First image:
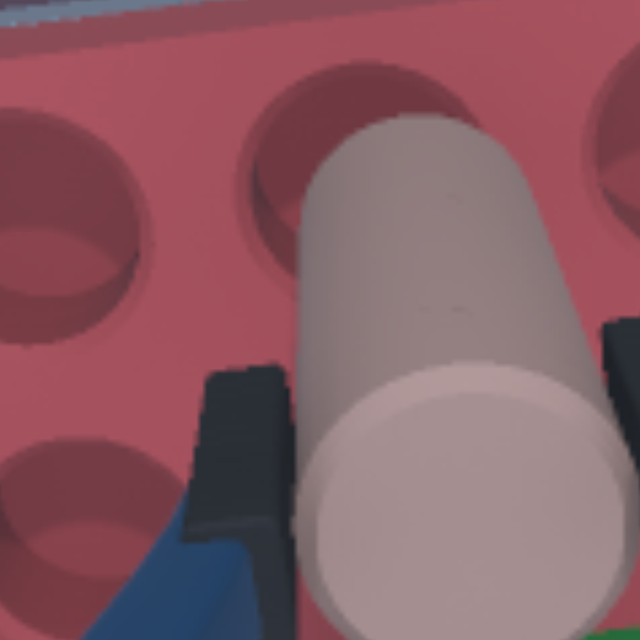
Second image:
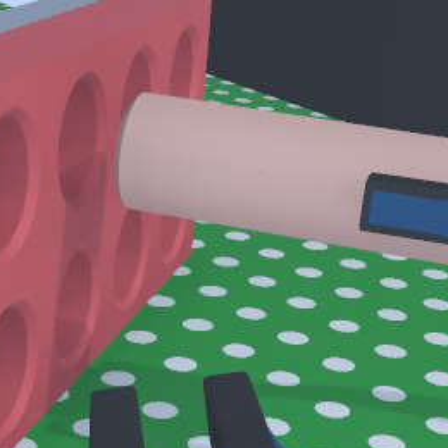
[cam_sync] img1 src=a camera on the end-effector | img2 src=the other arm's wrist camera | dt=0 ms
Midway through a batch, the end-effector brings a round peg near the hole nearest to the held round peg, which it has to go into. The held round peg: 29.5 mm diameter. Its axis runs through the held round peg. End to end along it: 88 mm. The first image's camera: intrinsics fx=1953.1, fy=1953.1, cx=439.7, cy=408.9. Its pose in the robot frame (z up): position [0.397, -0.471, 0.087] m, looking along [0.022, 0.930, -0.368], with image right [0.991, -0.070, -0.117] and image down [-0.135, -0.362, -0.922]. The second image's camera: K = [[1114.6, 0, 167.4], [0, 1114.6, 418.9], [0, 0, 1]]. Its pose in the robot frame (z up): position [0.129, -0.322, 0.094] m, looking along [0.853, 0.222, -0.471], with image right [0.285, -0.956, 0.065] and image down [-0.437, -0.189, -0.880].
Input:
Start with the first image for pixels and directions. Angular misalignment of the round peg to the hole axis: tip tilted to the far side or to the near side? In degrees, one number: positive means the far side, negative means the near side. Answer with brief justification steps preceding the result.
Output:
If it were straight, the round peg would be seen about 16° from end-on
It's seen about 17° from end-on
Its tail end leans 17 - 16 = 1° to the far side, so its tip points to the near side
=> -1
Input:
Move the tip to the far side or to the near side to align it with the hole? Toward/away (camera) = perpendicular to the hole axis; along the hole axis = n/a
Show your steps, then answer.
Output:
The first image: tip at (418,227), hole at (367,194)
The second image: tip at (131,150), hole at (83,141)
Let g be the gap along the axis, d the offset away from the first image's camera, and s the offset to the right in the first image
s ≈ 5.9 mm
In the first image it looks 4.5 mm out along the axis: 0.26 g + 0.96 d - 0.04 s = 4.5
In the second image it looks 12.4 mm out along the axis: 0.94 g + 0.09 d + 0.33 s = 12.4
Solving: g = 10.9 mm, d = 2.0 mm
=> near side
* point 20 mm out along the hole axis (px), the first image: (370,238)
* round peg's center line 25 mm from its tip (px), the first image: (429,292)
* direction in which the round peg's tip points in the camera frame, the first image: [-0.06, -0.38, 0.92]
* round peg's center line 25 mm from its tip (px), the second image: (224,165)
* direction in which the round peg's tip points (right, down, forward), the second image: [-0.95, -0.21, 0.22]
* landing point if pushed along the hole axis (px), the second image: (91,144)
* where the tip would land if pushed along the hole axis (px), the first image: (414,204)
